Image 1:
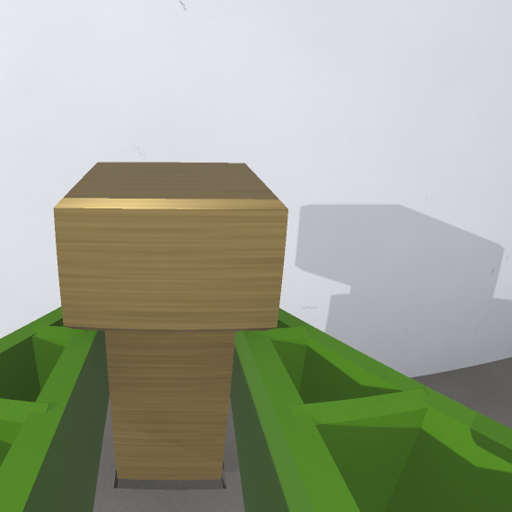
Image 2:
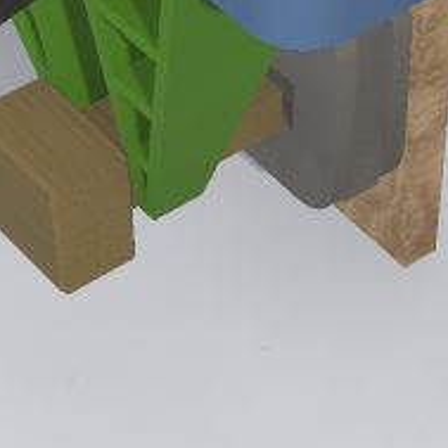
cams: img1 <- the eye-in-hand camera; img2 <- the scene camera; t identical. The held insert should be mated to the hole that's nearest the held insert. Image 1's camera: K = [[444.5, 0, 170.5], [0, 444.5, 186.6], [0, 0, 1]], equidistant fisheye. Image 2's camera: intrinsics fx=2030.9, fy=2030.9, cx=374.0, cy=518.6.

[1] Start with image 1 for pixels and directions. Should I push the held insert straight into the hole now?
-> Yes. It's lined up and straight, so slide it straight in.
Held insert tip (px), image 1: (169, 461)
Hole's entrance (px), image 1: (170, 467)
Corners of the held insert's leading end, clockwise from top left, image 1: (122, 442), (216, 443), (220, 479), (117, 478)
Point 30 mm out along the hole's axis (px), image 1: (171, 355)
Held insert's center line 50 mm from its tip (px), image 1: (170, 235)
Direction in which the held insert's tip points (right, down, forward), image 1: [-0.01, 0.98, 0.22]
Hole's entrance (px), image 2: (259, 79)
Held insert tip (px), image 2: (251, 83)
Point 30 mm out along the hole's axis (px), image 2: (144, 139)
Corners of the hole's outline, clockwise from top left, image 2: (226, 27), (293, 84), (293, 131), (227, 74)
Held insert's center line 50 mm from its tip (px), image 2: (54, 186)
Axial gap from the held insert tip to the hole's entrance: 2 mm
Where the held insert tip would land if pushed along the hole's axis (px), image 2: (260, 78)
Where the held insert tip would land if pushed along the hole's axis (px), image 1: (169, 468)

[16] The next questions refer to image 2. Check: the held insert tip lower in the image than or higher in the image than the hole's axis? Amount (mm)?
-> 0 mm
